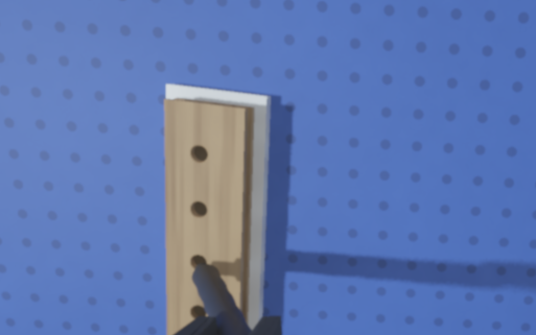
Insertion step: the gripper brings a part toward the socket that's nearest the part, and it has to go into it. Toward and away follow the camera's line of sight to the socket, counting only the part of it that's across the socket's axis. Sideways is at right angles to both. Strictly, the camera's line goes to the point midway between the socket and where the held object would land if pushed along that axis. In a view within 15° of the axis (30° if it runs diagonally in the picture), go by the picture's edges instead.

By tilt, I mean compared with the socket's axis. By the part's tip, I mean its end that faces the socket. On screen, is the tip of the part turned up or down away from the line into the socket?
up
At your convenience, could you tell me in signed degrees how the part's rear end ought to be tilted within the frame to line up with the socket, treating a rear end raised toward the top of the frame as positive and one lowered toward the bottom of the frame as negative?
+20°
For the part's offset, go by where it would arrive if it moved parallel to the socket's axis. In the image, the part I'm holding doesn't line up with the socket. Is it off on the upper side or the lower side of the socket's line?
lower
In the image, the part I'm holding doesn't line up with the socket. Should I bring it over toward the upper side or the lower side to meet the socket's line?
upper
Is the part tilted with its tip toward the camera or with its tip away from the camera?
It's tilted 26° with its tip away from the camera.
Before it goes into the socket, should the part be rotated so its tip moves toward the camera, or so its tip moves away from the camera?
It should be rotated so its tip moves toward the camera.
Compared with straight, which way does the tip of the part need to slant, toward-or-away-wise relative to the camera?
Toward the camera
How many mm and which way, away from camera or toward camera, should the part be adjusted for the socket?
1 mm away from the camera.
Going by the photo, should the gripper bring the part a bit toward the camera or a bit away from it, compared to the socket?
A bit away from the camera, 1 mm.
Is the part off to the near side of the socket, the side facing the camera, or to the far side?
near
